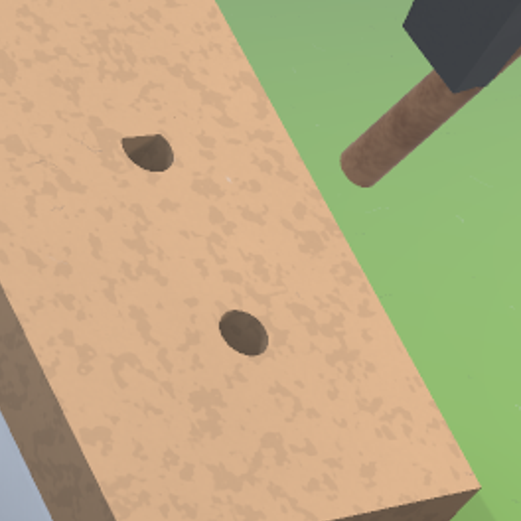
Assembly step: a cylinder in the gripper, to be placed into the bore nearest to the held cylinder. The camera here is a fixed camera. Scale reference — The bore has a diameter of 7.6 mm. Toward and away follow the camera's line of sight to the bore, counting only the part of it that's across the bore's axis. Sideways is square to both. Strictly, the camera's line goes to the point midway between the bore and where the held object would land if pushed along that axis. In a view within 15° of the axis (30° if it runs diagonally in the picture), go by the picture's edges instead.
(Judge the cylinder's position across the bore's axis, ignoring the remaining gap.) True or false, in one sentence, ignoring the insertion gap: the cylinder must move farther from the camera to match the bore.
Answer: True, it must move farther from the camera.

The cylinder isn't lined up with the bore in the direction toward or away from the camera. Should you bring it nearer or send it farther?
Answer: Farther

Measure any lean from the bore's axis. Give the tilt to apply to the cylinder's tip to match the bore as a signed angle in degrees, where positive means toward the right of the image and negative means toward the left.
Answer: +7°

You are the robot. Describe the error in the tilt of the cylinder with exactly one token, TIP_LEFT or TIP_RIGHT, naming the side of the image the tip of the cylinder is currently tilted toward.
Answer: TIP_LEFT

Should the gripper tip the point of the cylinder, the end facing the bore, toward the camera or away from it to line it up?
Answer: Toward the camera

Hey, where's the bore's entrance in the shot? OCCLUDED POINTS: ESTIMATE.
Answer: (243, 332)

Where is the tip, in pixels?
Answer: (358, 167)

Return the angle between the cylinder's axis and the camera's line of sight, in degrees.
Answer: 48°

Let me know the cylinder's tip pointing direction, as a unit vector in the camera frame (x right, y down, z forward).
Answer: [-0.55, 0.46, 0.69]

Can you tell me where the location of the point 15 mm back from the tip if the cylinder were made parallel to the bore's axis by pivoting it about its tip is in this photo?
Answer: (417, 94)
